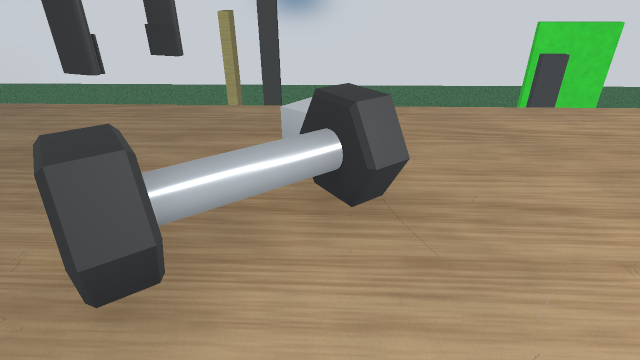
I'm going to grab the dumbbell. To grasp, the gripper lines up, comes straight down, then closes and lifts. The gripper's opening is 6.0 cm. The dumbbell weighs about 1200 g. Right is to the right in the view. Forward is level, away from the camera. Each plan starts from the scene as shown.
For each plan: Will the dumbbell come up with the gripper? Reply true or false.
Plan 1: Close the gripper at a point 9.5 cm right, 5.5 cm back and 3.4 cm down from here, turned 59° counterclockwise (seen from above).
false
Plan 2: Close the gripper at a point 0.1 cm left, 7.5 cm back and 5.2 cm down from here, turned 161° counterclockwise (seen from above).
false
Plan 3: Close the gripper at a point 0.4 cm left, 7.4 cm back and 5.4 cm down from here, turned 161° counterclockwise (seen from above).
false
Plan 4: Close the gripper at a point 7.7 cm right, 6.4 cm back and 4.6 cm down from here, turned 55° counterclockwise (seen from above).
true
